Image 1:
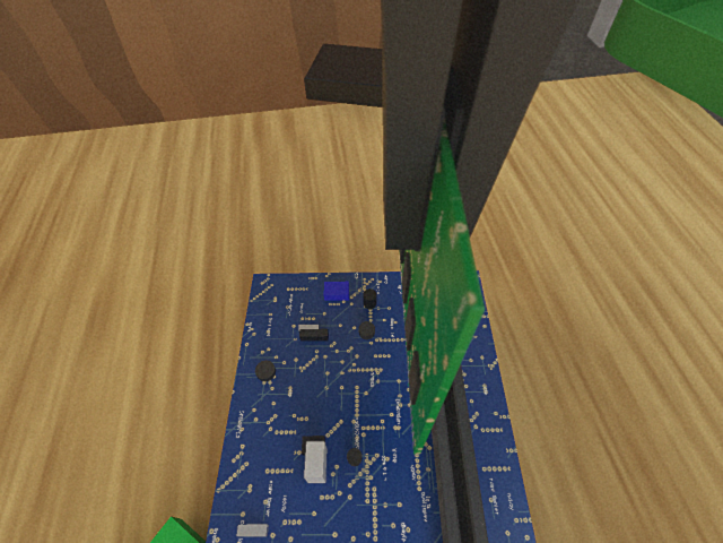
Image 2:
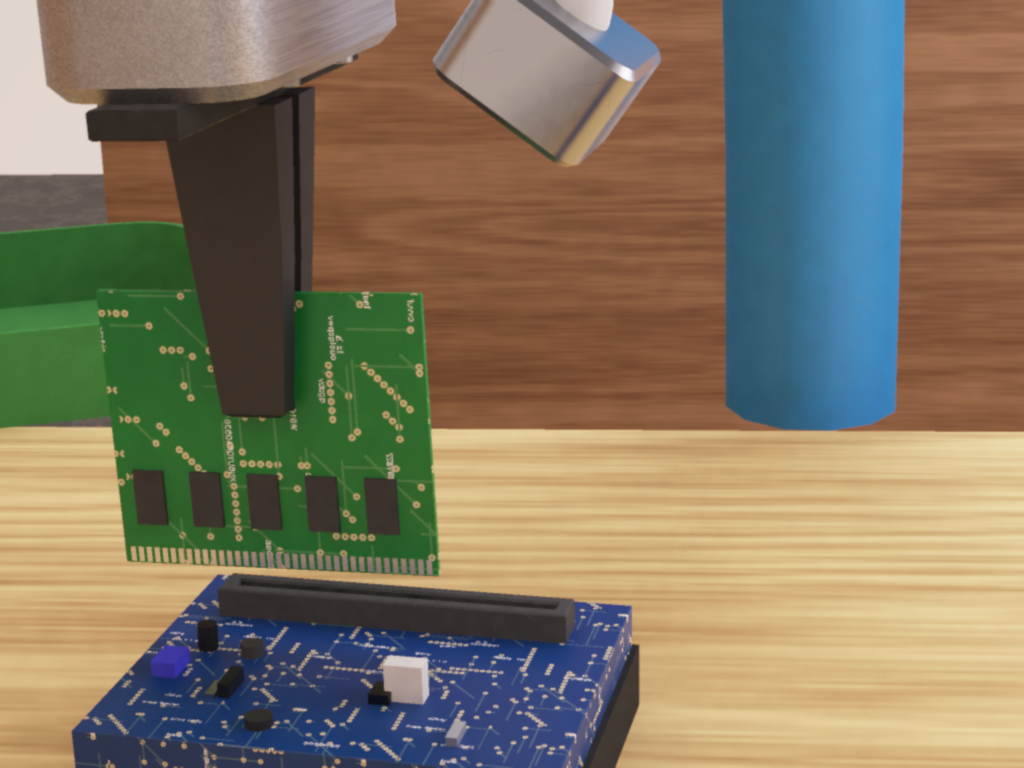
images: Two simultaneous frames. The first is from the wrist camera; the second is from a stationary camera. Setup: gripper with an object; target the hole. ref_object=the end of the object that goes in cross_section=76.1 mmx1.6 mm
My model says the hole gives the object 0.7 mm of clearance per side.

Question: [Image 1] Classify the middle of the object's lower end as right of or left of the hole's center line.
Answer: Left
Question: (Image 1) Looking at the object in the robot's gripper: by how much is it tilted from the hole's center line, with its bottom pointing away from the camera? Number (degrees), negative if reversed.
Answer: -2
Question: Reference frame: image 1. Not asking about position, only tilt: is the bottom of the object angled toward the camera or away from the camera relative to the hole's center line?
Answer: Toward
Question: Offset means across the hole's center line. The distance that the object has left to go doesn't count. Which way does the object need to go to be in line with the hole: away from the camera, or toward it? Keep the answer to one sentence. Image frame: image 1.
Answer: It needs to go toward the camera.
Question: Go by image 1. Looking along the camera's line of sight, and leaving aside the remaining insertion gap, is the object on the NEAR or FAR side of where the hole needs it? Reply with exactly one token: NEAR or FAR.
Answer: FAR
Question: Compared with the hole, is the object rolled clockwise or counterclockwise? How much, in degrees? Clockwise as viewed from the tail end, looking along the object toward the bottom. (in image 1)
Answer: 0°
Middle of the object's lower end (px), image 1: (406, 317)
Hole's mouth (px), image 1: (450, 406)
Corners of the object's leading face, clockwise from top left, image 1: (397, 227), (401, 227), (419, 447), (412, 447)
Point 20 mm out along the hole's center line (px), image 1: (463, 380)
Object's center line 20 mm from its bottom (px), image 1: (413, 277)
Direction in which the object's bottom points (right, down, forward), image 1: [0.00, 0.61, 0.80]
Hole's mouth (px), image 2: (394, 593)
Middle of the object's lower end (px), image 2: (281, 567)
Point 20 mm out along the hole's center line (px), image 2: (390, 513)
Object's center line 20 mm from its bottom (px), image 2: (273, 486)
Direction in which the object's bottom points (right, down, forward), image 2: [0.05, 0.96, 0.29]
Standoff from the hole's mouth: 9.6 mm
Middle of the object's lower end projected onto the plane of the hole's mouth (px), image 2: (283, 605)
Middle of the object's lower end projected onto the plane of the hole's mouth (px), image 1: (404, 332)
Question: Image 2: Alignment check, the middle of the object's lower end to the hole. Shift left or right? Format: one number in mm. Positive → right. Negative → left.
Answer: 25.7
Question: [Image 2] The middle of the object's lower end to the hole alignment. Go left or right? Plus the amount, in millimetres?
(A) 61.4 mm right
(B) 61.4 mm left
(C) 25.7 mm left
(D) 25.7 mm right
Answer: D
